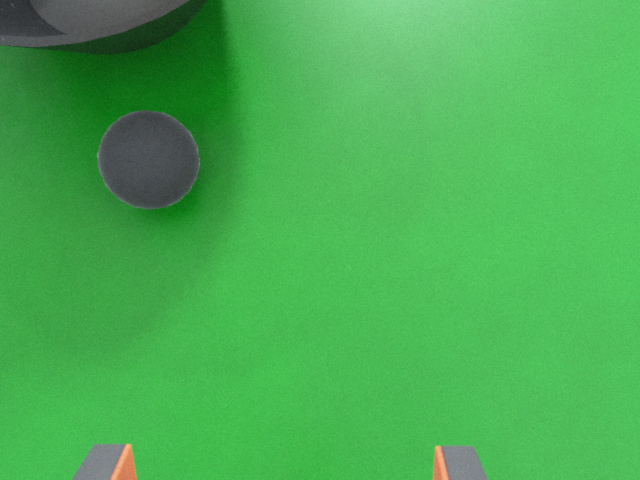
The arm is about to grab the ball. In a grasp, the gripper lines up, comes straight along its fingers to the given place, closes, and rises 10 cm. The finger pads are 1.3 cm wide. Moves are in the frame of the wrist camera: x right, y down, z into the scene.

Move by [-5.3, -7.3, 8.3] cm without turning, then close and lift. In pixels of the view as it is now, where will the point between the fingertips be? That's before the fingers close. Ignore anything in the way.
[142, 163]

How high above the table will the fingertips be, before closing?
2.0 cm

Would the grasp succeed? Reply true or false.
true

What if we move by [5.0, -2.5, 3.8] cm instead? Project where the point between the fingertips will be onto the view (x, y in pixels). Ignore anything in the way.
[477, 323]

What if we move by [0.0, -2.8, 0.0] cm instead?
[283, 333]
